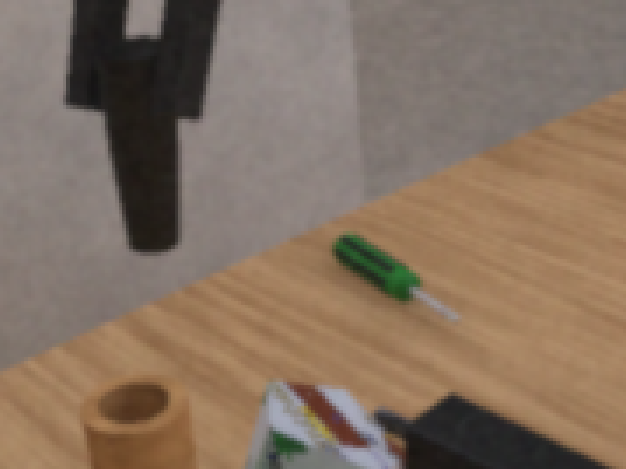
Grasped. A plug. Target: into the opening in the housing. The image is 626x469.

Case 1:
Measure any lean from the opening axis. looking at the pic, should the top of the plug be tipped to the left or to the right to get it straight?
left
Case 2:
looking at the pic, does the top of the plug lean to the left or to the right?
right
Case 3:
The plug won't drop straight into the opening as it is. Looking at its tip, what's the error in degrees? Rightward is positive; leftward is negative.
-2°
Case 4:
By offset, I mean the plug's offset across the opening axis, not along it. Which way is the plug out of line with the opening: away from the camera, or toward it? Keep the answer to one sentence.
It is out of line away from the camera.
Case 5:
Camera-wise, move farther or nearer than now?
Nearer
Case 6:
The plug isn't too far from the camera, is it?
Yes, it is.
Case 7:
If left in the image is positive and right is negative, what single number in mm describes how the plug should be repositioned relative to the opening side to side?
+9 mm
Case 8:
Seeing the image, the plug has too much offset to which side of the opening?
The right
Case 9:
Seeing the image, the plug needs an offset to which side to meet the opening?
The left
